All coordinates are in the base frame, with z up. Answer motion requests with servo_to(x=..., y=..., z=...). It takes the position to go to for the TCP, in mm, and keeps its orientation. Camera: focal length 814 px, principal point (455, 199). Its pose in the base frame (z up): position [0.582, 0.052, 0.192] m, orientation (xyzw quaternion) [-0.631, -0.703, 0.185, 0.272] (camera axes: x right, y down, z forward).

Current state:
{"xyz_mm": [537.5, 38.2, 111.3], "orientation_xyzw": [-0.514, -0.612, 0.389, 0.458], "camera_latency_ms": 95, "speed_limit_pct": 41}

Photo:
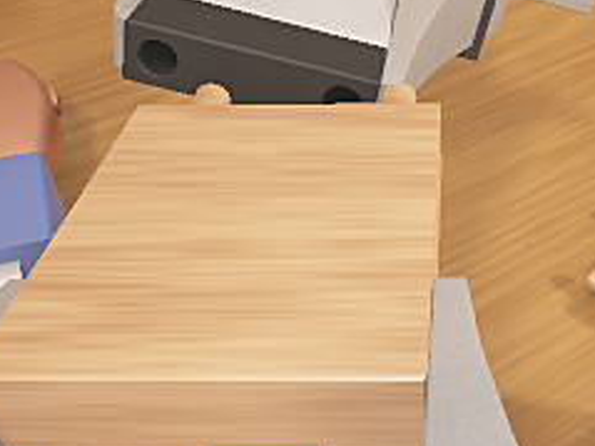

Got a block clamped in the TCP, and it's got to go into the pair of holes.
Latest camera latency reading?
95 ms
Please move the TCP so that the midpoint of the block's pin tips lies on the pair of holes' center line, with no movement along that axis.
servo_to(x=537.4, y=29.4, z=111.4)
